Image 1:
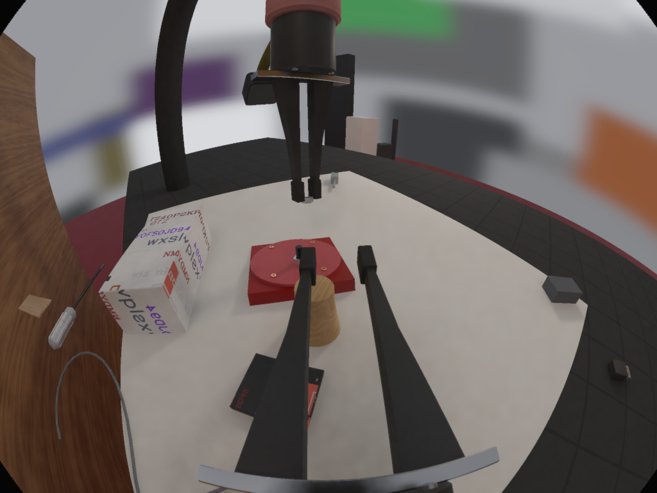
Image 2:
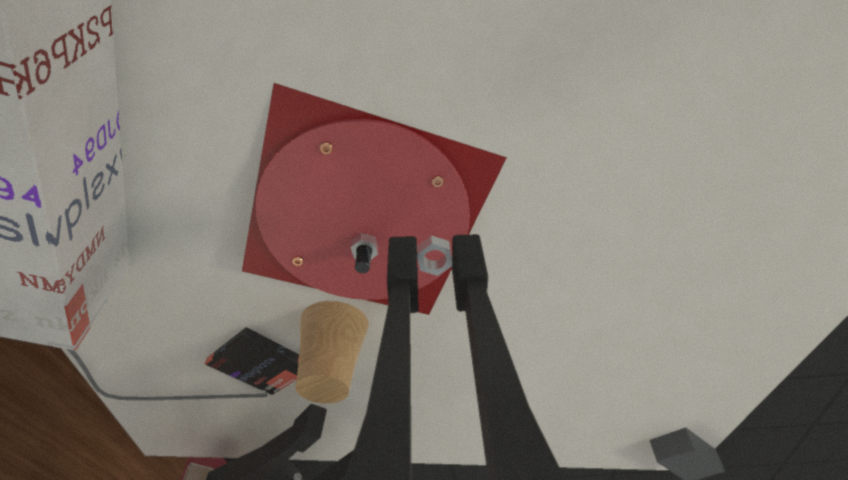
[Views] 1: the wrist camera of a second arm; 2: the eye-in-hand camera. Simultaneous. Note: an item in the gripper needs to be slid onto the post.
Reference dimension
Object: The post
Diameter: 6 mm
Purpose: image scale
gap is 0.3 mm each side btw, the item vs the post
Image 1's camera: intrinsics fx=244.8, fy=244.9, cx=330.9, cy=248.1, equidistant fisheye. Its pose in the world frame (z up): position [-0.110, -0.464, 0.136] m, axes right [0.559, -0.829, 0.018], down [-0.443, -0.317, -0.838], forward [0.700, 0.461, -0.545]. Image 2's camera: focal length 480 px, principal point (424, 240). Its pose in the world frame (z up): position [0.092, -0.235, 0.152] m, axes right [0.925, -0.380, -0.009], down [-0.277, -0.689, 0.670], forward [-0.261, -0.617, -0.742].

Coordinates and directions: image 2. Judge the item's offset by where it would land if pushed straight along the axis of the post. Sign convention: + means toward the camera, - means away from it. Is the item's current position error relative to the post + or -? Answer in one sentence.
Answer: The error is +.
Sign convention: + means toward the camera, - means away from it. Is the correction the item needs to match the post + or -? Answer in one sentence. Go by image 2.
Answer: The correction is -.
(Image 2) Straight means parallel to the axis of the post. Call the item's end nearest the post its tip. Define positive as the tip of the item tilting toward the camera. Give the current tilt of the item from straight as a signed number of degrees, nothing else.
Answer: -7
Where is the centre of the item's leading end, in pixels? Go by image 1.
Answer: (307, 202)
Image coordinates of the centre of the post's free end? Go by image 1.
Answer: (298, 246)
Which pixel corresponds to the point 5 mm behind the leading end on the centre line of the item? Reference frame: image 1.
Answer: (307, 197)
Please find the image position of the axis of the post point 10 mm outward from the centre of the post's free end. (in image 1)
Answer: (297, 235)
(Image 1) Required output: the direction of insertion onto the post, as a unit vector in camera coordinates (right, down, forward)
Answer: [0.01, 0.89, 0.45]
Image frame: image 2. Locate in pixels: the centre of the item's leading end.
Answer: (434, 251)
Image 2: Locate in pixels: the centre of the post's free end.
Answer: (362, 268)
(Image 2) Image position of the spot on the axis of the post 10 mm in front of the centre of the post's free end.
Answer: (360, 285)
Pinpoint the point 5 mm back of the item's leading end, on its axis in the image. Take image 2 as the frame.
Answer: (434, 259)
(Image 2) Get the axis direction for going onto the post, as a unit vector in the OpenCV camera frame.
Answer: [-0.03, -0.59, 0.81]
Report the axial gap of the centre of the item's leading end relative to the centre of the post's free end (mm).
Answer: 27.4 mm
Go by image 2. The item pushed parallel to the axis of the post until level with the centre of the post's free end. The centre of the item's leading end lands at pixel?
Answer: (430, 203)
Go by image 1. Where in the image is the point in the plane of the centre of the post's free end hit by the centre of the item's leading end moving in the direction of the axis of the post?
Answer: (309, 229)
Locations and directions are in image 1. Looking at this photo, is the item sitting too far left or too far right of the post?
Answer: It's sitting too far right.
